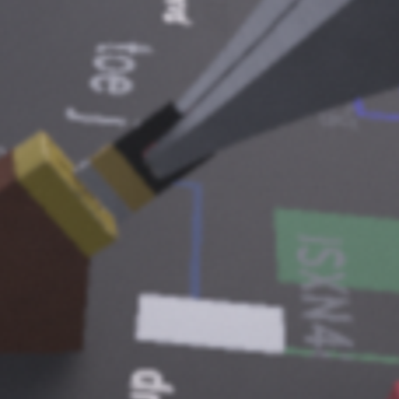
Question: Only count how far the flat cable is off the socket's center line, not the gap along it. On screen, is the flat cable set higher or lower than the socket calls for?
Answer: lower
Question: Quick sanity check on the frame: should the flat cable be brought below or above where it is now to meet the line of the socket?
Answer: Above
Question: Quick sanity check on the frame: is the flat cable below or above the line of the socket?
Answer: Below
